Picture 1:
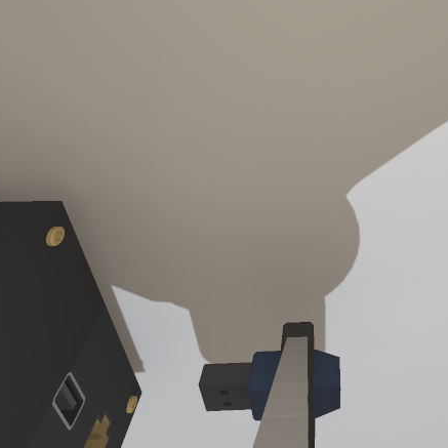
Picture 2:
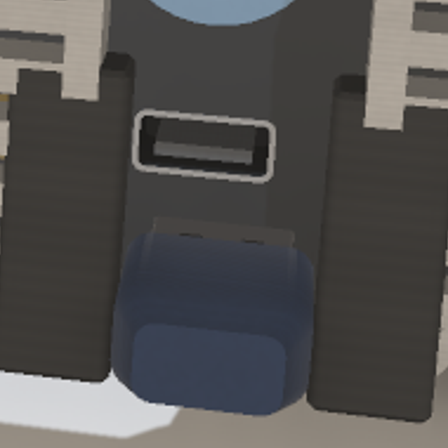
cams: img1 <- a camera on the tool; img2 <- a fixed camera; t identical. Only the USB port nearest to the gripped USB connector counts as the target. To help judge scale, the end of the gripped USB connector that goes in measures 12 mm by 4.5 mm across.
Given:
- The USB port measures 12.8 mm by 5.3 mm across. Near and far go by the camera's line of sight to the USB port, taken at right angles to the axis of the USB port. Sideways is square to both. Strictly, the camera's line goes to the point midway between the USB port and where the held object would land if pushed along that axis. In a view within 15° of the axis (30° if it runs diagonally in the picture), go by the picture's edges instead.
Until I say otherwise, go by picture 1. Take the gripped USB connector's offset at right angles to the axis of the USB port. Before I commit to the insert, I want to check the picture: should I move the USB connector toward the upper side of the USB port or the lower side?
Move it toward the lower side in the picture.

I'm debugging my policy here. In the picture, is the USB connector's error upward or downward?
Upward

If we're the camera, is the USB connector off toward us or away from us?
toward us

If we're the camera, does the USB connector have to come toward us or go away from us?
away from us
